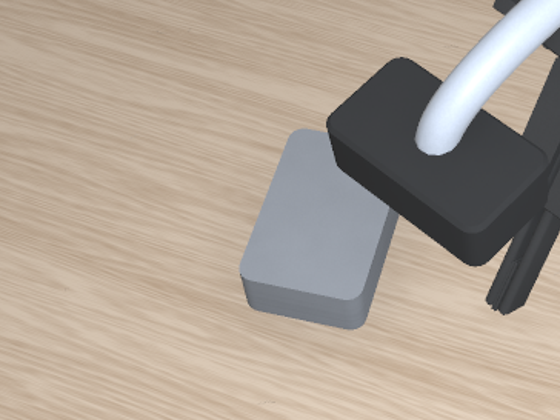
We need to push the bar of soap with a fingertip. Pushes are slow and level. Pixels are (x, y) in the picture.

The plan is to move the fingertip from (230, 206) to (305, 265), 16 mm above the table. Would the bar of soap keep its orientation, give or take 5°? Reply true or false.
false
